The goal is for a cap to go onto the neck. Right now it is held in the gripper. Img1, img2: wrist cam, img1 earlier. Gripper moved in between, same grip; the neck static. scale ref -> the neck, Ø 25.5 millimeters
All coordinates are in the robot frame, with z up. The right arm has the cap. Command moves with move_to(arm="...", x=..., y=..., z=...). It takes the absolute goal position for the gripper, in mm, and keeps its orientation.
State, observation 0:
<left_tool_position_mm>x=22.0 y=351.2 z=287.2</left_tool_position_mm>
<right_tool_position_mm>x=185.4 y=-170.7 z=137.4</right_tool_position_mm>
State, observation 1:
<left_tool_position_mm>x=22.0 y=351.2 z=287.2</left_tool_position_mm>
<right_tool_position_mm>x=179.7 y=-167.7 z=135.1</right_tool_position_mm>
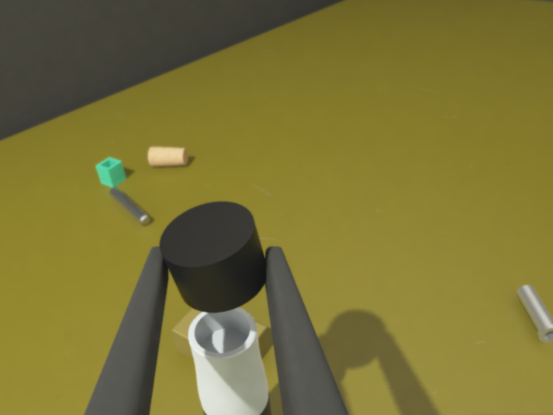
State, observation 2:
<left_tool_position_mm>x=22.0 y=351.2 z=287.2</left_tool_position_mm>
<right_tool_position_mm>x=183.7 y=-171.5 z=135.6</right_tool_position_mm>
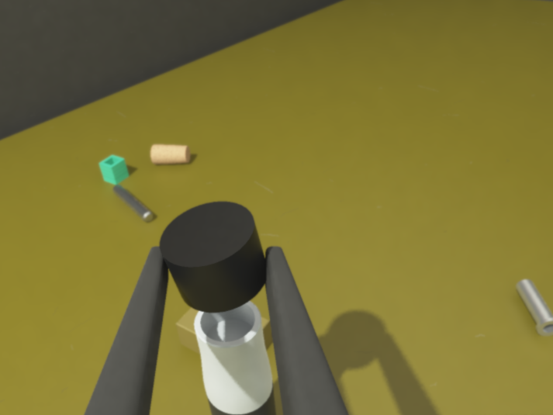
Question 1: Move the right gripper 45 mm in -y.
move_to(arm="right", x=183.7, y=-216.5, z=135.6)
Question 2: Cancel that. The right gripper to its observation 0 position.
move_to(arm="right", x=185.4, y=-170.7, z=137.4)
